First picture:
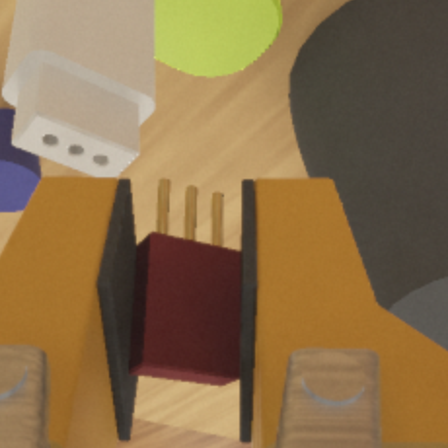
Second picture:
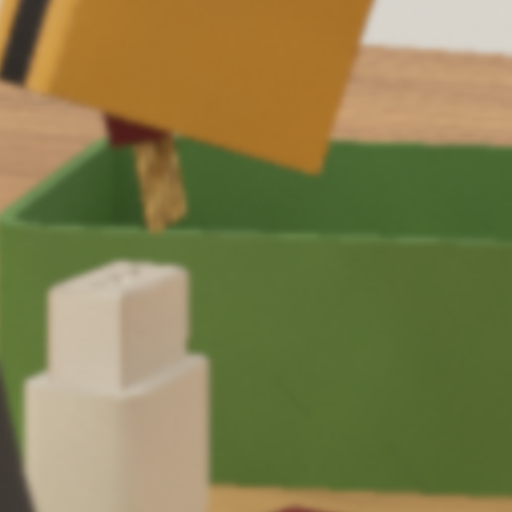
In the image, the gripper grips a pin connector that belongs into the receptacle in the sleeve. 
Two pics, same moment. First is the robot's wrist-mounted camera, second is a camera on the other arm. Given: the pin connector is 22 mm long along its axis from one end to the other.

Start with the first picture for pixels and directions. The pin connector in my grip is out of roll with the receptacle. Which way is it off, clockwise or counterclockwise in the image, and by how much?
Counterclockwise, by 9°.

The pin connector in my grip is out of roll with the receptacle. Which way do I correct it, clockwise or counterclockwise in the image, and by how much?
Clockwise, by 9°.

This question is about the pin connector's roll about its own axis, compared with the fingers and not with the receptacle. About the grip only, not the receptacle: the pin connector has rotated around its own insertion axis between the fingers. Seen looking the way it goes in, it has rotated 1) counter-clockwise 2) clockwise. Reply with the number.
2

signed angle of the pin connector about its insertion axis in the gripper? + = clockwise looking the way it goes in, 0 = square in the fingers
+29°

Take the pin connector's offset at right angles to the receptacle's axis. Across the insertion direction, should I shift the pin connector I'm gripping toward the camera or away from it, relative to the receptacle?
I should shift it away from the camera.

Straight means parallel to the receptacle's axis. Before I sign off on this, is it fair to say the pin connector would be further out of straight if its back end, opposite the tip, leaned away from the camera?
Yes

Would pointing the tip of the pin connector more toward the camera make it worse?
Yes

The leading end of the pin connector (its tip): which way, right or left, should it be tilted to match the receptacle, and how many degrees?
Left, 3°

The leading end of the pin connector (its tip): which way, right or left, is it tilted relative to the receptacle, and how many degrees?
Right, 3°
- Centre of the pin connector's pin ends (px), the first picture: (191, 188)
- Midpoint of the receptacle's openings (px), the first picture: (75, 151)
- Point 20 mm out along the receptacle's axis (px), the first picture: (64, 292)
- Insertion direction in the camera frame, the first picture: [-0.05, -0.81, 0.58]
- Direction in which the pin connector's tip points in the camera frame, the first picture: [0.01, -0.90, 0.44]
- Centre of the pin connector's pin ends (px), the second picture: (168, 223)
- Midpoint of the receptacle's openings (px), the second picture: (119, 277)
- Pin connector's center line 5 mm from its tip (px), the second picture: (158, 164)
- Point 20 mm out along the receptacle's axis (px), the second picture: (120, 54)
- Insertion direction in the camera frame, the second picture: [-0.02, 0.99, 0.17]
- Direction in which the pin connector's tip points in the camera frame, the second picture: [0.16, 0.98, 0.15]
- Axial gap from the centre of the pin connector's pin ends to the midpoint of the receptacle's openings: 7 mm
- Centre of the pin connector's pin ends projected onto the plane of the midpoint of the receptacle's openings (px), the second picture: (167, 308)
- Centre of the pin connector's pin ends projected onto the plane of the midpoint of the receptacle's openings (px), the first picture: (189, 140)

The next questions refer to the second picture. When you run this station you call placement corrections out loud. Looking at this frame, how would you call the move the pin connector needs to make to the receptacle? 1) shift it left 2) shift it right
1

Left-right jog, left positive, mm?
4 mm

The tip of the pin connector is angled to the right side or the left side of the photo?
It is angled to the right side.
